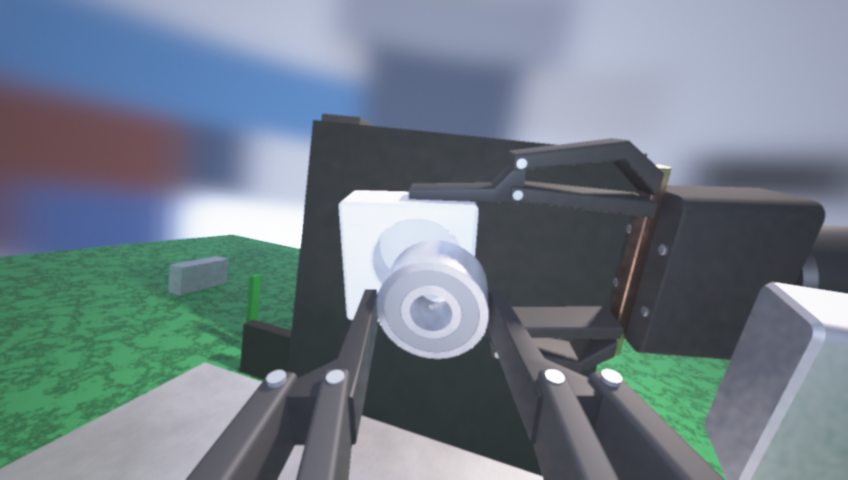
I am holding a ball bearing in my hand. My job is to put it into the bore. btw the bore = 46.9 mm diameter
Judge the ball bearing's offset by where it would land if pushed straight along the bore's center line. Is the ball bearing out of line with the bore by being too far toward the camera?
No

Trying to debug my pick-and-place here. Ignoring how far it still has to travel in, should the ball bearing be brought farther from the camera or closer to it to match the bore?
Closer

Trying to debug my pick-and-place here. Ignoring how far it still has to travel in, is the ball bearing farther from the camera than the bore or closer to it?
Farther

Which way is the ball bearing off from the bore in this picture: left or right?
right

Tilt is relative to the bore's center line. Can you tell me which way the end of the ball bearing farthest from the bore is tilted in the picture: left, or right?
Left

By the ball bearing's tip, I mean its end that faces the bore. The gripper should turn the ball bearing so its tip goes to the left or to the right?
So the tip goes to the left.

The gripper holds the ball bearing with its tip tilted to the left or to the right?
The tip is tilted to the right.
